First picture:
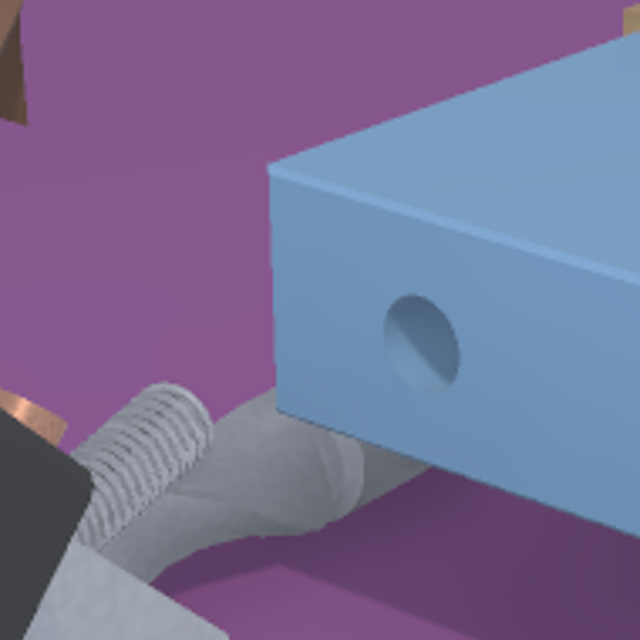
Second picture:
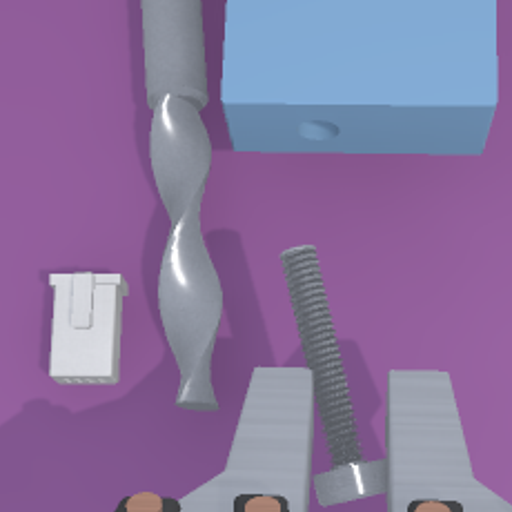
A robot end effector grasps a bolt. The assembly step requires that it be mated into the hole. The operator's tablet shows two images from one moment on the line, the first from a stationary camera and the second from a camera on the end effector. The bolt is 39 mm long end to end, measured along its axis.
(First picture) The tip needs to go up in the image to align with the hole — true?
no
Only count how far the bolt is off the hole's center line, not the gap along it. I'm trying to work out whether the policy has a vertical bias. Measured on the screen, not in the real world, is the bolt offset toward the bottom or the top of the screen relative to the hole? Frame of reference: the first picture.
Top
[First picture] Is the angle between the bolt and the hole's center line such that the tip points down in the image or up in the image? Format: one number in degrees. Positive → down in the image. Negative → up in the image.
-13
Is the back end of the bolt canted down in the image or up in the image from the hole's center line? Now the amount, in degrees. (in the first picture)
down, 13°
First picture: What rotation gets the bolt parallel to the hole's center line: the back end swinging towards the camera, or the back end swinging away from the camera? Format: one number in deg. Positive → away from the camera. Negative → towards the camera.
10
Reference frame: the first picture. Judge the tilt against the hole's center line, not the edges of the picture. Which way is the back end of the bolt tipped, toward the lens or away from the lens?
Toward the lens
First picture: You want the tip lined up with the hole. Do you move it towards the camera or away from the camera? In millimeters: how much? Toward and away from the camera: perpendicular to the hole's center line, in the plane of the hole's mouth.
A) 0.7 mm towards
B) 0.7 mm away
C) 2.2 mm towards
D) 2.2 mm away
C
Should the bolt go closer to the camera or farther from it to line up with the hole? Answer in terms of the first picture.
Closer
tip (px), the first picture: (176, 421)
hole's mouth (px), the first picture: (421, 344)
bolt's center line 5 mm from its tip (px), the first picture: (137, 455)
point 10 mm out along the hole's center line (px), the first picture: (319, 387)
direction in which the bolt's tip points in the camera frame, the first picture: [0.47, -0.48, 0.74]
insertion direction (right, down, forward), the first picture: [0.68, -0.33, 0.65]
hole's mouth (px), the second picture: (318, 130)
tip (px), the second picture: (297, 250)
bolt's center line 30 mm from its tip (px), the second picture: (342, 437)
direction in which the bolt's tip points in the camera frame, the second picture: [-0.23, -0.96, 0.16]
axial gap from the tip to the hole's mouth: 20.6 mm
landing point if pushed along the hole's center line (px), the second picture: (301, 129)
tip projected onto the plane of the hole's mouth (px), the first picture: (393, 333)
